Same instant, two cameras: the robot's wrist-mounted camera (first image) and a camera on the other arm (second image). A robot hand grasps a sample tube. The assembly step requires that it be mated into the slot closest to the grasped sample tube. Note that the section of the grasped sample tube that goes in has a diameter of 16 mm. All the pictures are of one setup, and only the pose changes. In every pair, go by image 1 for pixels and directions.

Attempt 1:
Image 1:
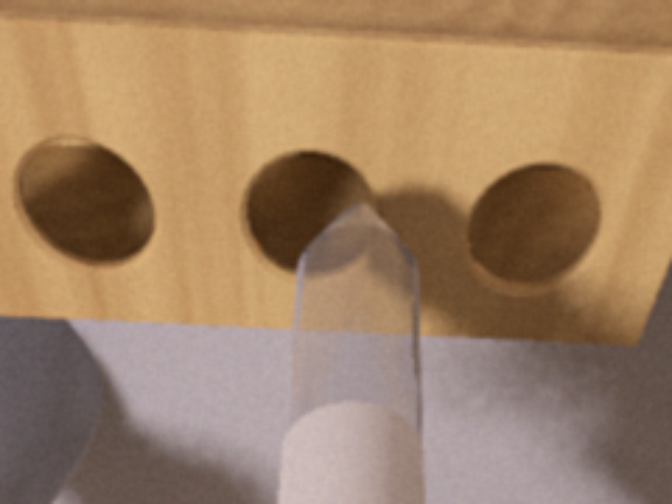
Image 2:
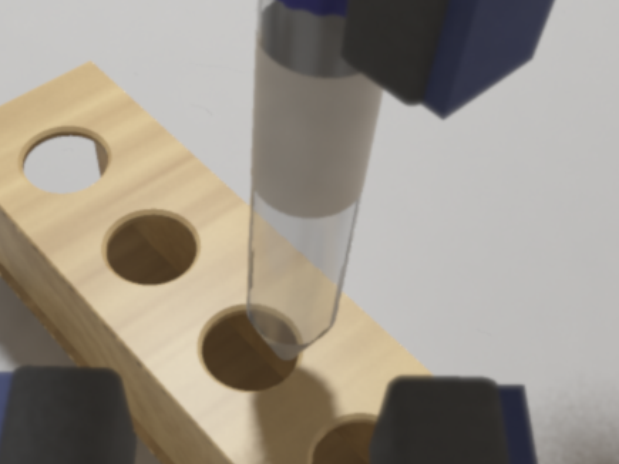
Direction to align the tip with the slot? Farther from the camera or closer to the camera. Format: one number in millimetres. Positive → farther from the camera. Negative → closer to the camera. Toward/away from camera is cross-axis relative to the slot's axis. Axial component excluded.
3.4
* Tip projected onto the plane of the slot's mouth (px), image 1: [359, 202]

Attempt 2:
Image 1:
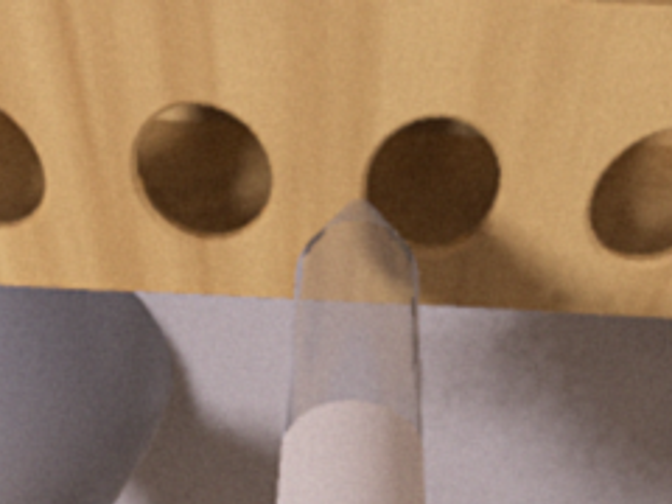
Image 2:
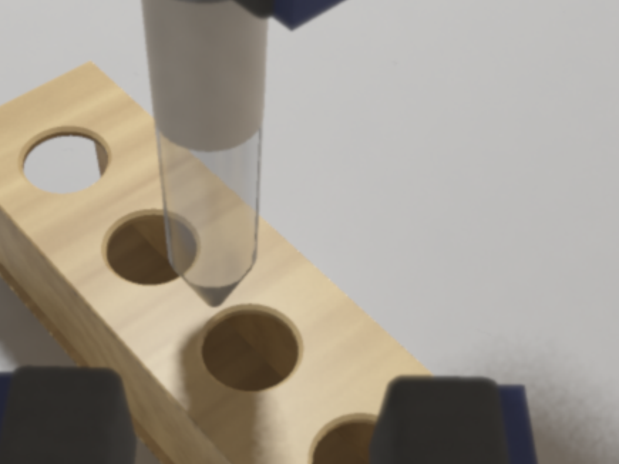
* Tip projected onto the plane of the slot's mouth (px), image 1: [358, 191]

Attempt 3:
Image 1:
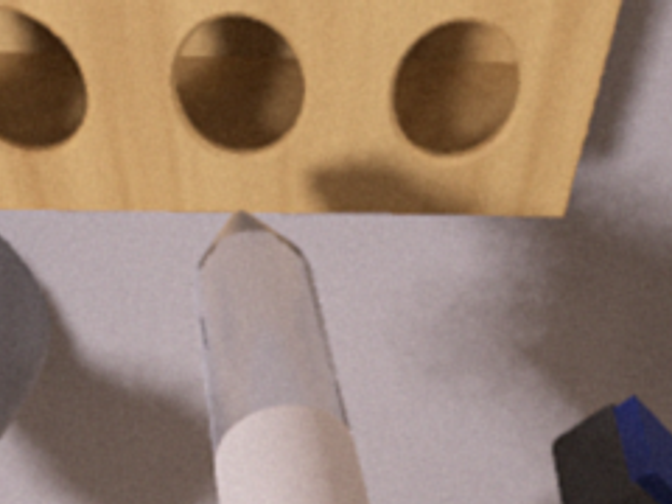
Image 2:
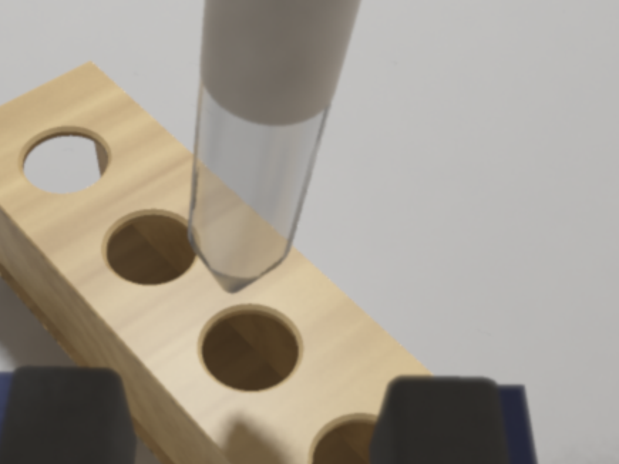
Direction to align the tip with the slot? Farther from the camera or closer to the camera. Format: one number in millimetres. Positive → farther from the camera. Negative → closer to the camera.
-5.0
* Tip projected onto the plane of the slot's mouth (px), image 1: [244, 128]

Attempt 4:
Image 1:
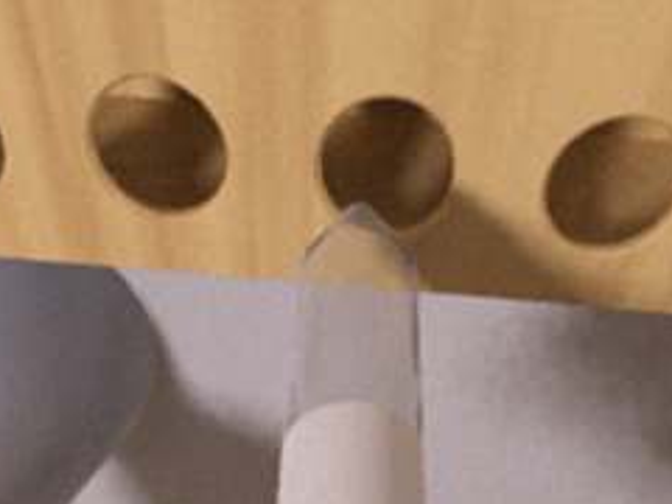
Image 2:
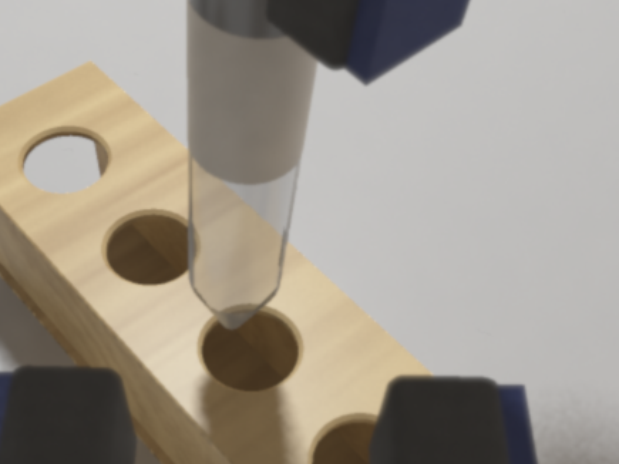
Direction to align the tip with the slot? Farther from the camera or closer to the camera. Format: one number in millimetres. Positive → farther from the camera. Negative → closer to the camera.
-2.2
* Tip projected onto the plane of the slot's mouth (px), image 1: [362, 186]

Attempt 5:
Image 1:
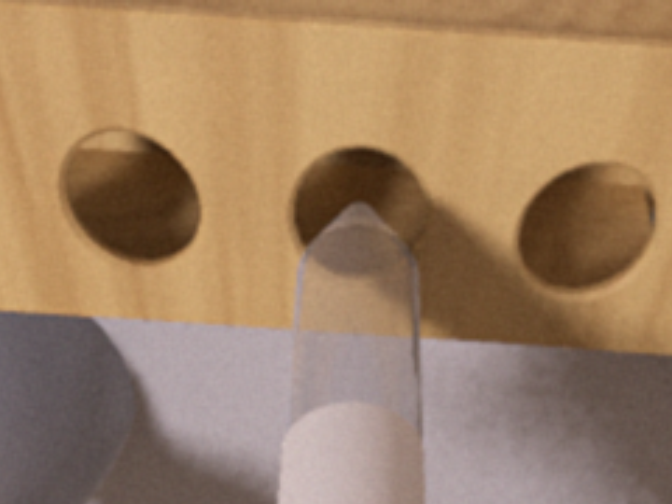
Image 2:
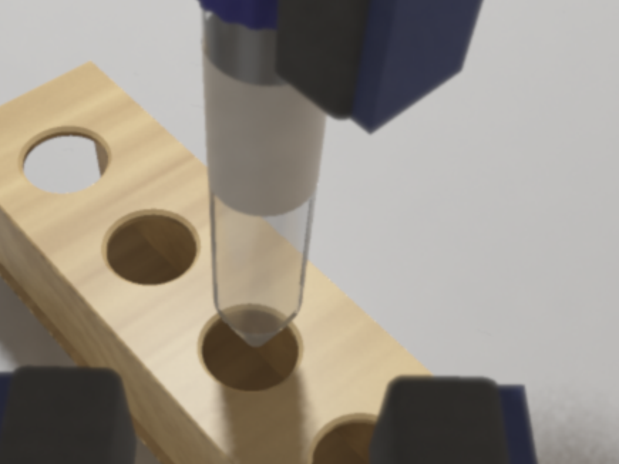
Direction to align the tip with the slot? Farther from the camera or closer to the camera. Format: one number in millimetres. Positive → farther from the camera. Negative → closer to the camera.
1.5
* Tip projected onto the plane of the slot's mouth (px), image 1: [359, 210]

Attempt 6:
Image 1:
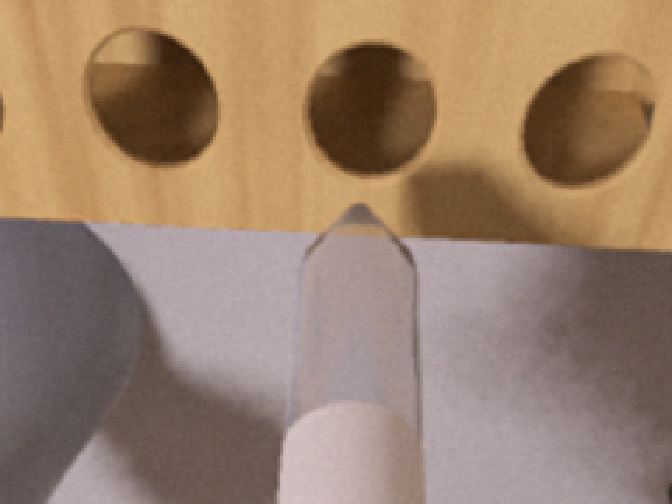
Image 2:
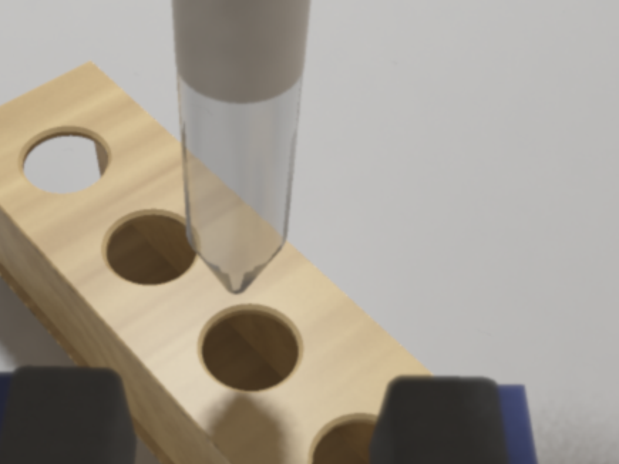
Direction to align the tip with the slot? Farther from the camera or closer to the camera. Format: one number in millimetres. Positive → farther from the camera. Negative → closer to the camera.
-2.6
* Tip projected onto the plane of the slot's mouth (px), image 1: [361, 136]
